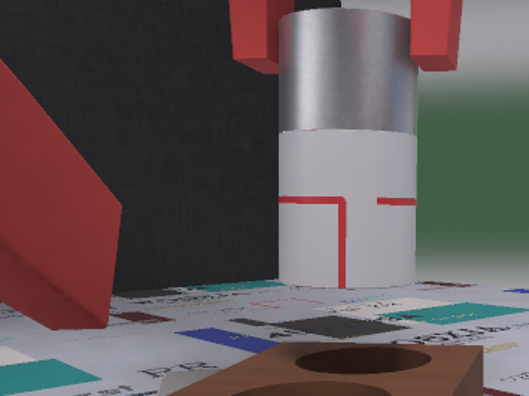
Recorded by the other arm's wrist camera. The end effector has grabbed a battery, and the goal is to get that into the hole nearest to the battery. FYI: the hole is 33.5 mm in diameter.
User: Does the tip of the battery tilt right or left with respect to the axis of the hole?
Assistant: Left
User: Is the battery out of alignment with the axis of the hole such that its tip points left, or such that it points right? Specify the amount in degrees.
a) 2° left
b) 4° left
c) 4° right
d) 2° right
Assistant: a
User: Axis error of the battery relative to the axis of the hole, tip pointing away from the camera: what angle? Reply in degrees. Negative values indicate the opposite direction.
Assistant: 1
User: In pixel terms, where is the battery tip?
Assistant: (347, 282)
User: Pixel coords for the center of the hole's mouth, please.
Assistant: (363, 359)
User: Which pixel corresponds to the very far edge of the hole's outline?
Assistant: (362, 347)
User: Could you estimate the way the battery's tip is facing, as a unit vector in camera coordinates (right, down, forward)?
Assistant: [-0.02, 0.99, 0.11]
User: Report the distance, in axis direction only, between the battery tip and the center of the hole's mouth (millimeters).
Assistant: 19 mm
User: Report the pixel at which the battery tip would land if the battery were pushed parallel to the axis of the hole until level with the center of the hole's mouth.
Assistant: (349, 359)
